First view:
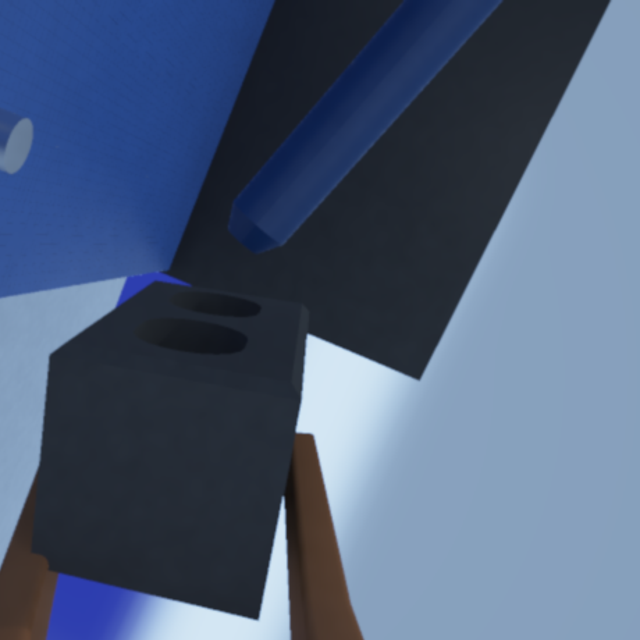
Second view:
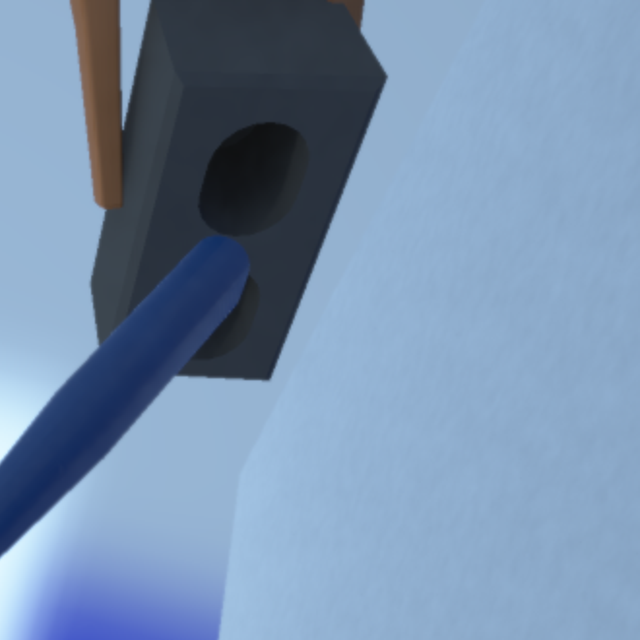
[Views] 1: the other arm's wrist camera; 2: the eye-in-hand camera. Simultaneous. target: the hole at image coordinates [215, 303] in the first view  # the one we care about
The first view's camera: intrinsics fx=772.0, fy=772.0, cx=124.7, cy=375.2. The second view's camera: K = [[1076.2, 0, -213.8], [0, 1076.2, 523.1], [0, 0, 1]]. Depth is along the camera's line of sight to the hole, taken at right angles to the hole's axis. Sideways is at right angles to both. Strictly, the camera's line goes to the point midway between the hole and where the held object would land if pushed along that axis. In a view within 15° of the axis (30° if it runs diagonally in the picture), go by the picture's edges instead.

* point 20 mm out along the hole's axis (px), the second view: (225, 375)
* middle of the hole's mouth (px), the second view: (210, 315)

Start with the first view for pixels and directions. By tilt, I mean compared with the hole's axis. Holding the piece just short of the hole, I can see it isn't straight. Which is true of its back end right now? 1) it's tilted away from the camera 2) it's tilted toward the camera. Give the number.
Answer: 2

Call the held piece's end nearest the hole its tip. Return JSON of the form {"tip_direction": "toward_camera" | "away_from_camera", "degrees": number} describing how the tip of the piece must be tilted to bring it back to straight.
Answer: {"tip_direction": "toward_camera", "degrees": 2}
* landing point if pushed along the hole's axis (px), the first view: (228, 329)

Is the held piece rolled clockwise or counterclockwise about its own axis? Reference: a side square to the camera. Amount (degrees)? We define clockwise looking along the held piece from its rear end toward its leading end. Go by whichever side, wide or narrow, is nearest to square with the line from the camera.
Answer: 1° clockwise
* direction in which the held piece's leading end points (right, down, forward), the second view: [0.63, -0.59, 0.51]
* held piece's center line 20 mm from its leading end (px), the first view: (327, 144)

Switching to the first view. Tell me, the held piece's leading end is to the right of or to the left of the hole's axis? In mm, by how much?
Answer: 3 mm right
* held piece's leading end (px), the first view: (243, 240)

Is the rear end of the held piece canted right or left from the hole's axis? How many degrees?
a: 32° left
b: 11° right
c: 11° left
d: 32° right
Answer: d

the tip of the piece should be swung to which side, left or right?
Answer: right

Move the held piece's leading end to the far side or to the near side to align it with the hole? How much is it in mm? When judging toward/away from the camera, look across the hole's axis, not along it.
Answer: 22 mm to the far side

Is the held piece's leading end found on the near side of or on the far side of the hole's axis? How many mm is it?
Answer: 22 mm to the near side
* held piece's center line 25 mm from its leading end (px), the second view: (164, 332)
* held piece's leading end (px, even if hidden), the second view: (225, 265)
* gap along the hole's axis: 15 mm
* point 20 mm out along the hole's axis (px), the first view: (231, 202)
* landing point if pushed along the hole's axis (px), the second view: (212, 221)
